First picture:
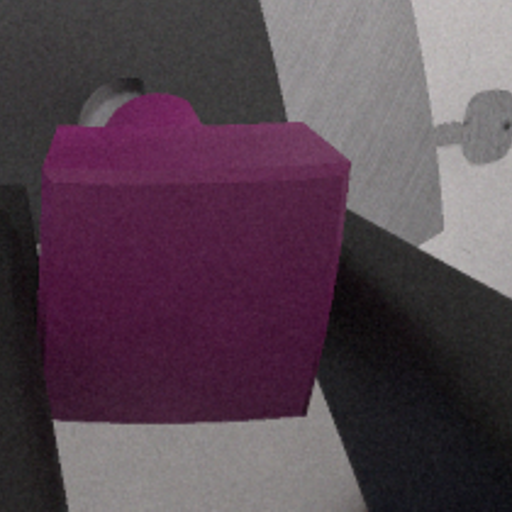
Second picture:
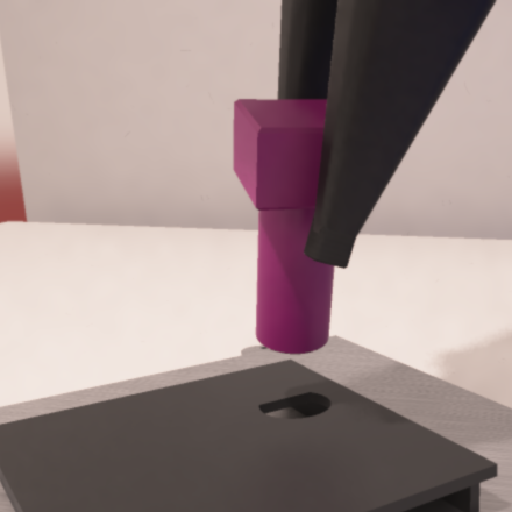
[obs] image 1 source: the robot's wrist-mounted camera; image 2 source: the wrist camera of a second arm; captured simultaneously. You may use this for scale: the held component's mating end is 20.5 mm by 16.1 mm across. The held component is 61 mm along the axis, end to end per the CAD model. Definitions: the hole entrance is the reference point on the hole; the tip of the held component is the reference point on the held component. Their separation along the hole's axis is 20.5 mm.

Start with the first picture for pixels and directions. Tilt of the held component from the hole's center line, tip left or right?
Right

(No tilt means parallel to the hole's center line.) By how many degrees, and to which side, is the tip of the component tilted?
13.7° to the right

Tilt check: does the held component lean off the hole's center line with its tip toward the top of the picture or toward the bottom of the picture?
Up

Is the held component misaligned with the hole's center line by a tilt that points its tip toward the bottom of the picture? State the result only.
No

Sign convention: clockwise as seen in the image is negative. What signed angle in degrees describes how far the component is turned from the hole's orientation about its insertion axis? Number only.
-16.0
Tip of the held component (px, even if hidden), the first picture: (155, 148)
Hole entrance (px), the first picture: (126, 126)
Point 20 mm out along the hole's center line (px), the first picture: (154, 147)
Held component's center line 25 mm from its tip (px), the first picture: (165, 192)
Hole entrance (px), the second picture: (295, 404)
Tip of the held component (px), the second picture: (292, 336)
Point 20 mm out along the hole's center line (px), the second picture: (292, 337)
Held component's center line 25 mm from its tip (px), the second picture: (296, 253)
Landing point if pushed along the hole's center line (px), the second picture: (295, 404)
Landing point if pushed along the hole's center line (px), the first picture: (126, 126)
